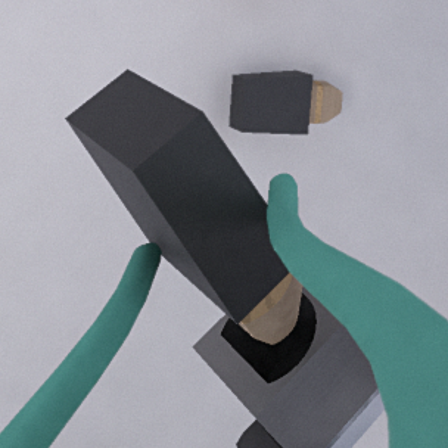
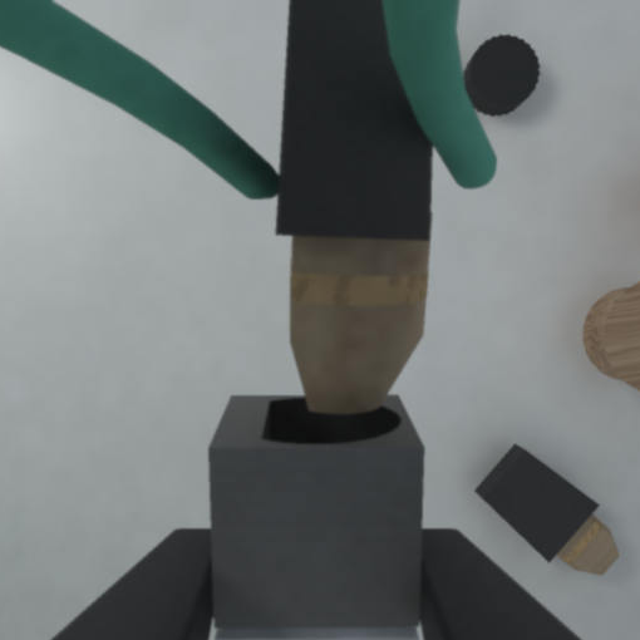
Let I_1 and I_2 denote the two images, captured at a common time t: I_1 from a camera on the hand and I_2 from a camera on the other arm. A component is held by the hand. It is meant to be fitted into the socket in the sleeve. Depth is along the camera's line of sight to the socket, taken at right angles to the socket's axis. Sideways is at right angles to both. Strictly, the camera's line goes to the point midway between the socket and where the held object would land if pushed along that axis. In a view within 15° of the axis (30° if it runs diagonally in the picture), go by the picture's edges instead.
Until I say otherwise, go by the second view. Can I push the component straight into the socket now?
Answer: No. Swing the component's rear end 2° to the left, pivoting on its tip. Shift the component 2.9 mm to the left. Then slide it straight in.
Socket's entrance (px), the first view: [266, 334]
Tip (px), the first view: [270, 318]
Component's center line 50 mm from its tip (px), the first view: [171, 175]
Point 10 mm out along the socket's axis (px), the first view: [247, 310]
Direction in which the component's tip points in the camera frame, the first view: [0.37, 0.73, 0.57]
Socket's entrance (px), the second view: [315, 418]
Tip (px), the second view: [334, 399]
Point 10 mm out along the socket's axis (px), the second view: [315, 352]
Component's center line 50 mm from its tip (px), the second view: [351, 41]
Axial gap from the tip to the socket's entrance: 2.9 mm
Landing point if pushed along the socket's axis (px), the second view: [334, 418]
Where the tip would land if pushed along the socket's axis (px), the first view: [275, 325]
